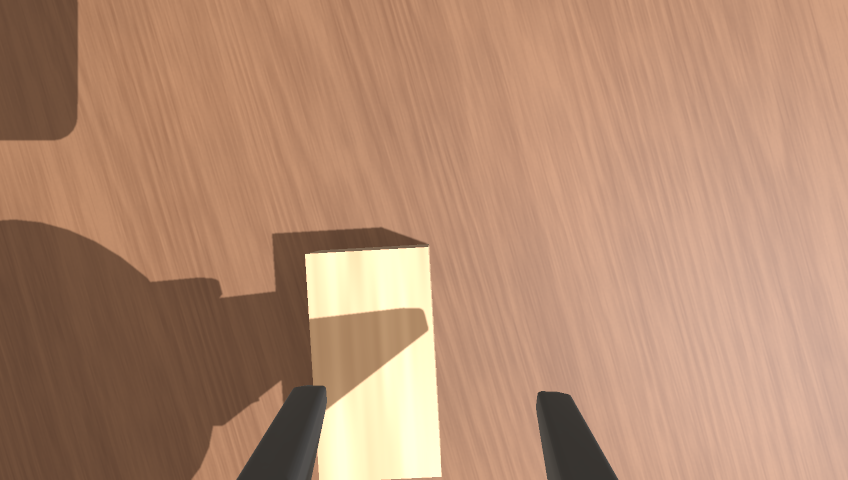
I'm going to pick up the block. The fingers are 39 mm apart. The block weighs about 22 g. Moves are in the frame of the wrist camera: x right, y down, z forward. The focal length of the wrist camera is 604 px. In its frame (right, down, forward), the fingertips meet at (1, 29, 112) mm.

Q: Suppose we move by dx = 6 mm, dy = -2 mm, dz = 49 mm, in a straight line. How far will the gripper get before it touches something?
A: About 40 mm

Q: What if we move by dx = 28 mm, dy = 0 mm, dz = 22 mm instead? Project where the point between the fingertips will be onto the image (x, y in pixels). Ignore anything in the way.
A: (555, 372)

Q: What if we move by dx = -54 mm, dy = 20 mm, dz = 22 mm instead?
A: (188, 459)

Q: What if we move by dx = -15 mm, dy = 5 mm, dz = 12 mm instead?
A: (355, 405)

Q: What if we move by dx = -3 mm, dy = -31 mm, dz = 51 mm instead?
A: (419, 232)
